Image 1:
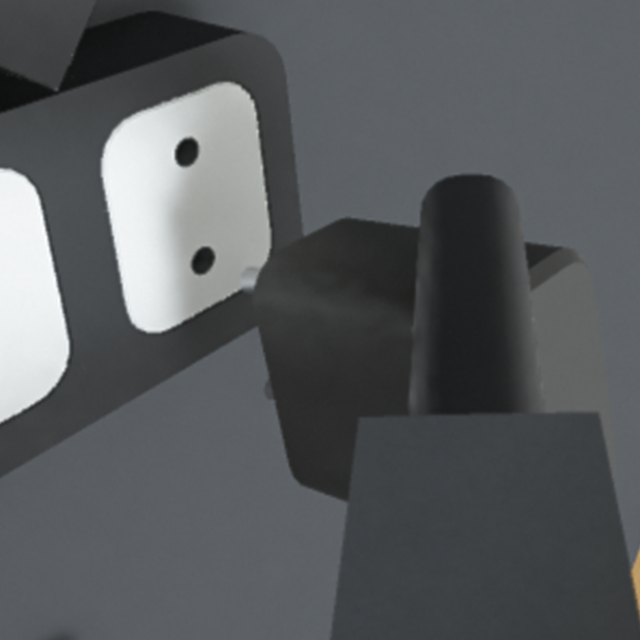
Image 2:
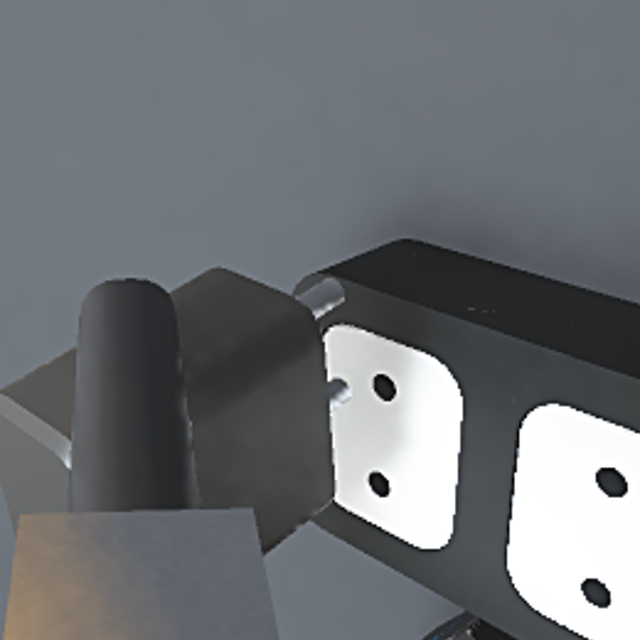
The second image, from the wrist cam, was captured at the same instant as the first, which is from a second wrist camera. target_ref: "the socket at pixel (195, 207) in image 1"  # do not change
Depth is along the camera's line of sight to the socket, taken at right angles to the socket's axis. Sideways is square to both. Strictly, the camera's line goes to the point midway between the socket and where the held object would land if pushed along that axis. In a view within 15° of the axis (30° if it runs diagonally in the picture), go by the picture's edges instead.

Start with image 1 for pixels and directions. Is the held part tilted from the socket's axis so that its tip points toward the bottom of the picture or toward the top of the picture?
down
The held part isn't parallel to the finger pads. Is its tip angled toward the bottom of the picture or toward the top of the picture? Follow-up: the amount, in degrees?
10 degrees down
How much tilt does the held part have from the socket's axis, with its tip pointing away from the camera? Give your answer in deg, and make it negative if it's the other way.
6
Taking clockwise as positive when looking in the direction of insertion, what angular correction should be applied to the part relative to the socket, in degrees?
-2°
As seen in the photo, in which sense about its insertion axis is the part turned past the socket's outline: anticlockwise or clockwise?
clockwise
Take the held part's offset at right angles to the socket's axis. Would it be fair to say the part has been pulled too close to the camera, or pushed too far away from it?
pushed
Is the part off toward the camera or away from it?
away
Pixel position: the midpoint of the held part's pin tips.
(260, 333)
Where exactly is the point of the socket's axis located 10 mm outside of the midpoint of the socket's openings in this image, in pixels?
(237, 224)
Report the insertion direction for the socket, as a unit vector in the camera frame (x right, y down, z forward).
[-0.78, -0.21, 0.59]
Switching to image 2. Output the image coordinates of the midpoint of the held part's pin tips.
(339, 339)
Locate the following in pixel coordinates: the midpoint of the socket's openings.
(381, 436)
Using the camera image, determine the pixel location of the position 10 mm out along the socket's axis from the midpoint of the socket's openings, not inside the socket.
(344, 458)
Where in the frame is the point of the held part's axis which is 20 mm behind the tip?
(252, 398)
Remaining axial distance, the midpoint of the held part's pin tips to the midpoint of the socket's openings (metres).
0.0095 m
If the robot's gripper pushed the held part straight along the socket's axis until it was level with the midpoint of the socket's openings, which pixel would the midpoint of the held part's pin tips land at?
(376, 322)
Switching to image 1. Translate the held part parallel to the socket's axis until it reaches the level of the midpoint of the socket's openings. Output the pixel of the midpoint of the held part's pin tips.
(222, 315)
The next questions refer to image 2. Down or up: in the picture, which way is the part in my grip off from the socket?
up
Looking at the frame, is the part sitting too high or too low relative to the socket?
Too high
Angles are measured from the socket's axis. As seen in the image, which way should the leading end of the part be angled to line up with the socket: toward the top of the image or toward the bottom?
bottom
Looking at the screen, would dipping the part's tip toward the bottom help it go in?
Yes
